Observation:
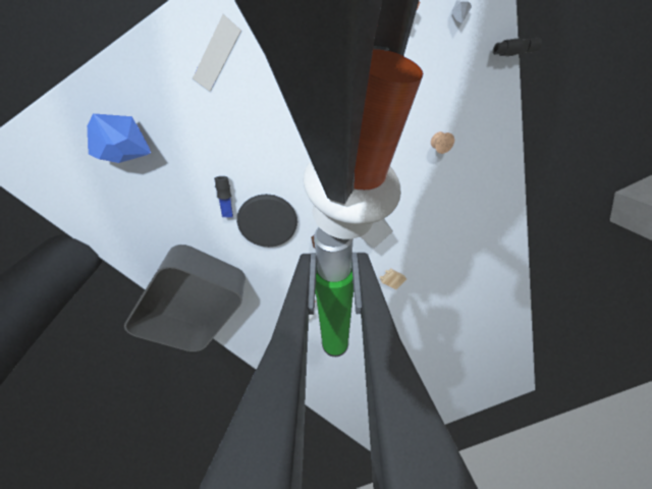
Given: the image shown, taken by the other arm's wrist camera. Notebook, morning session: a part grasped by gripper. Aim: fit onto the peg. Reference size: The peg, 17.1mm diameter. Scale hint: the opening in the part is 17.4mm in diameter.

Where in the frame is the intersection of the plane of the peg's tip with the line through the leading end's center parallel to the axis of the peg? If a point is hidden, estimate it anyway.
[342, 232]

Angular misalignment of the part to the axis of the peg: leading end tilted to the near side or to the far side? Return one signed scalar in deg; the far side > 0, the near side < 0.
5

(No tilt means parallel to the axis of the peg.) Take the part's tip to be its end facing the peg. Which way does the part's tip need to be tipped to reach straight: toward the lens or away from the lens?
Toward the lens, by 5°.

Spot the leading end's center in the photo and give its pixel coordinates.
[343, 214]

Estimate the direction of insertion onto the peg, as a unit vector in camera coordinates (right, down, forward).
[0.03, 0.64, 0.77]

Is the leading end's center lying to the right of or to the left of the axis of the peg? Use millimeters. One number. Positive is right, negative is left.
3.8

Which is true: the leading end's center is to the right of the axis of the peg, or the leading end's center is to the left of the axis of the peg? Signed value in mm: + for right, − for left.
3.8

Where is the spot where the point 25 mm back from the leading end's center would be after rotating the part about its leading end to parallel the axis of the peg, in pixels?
[344, 158]

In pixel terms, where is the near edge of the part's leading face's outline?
[342, 239]

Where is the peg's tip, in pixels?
[333, 233]

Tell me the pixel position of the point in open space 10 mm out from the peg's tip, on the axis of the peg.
[333, 217]

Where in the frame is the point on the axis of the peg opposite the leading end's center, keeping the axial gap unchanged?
[333, 215]
